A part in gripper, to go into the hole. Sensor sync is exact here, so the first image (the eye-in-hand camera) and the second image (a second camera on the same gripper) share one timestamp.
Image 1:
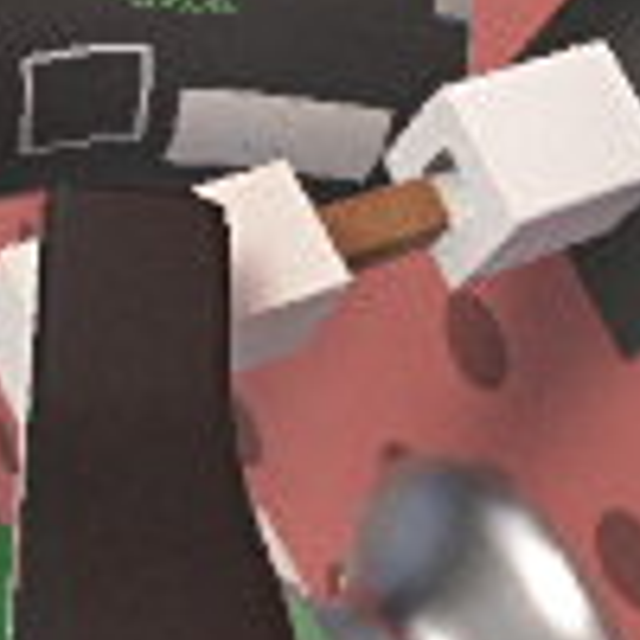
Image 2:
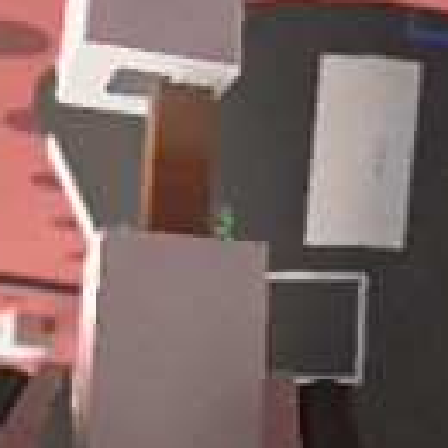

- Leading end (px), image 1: (430, 209)
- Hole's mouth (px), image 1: (447, 190)
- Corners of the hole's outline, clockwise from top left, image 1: (445, 145), (476, 204), (449, 233), (419, 176)
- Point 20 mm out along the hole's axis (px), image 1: (231, 263)
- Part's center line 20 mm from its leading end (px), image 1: (216, 283)
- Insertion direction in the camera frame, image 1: [0.86, -0.31, 0.40]
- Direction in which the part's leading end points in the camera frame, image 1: [0.86, -0.31, 0.40]
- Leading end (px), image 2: (180, 94)
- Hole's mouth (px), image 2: (144, 85)
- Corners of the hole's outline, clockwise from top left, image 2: (118, 67), (184, 78), (168, 102), (105, 92)
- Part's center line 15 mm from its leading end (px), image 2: (170, 276)
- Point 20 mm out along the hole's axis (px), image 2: (127, 333)
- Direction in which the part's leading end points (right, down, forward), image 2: [0.02, -0.93, 0.37]
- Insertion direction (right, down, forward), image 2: [0.02, -0.93, 0.37]
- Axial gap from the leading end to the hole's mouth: 0 mm
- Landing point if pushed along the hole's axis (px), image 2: (181, 90)
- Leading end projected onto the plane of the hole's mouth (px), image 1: (433, 208)
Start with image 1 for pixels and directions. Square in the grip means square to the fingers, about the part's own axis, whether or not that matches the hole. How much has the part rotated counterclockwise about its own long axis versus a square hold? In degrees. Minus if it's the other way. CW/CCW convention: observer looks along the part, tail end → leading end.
-15
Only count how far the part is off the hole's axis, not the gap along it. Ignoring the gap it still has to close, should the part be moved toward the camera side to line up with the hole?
Yes
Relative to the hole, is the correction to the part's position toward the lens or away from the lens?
Toward the lens
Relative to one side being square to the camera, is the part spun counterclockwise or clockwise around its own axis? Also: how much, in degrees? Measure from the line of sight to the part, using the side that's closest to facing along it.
Unclear from this view: somewhere between 6° clockwise and 41° counterclockwise. A closer look or another angle would help.
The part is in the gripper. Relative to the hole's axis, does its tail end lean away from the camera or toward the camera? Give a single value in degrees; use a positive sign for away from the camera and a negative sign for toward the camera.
0
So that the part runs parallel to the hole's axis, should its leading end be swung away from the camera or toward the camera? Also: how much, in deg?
0°
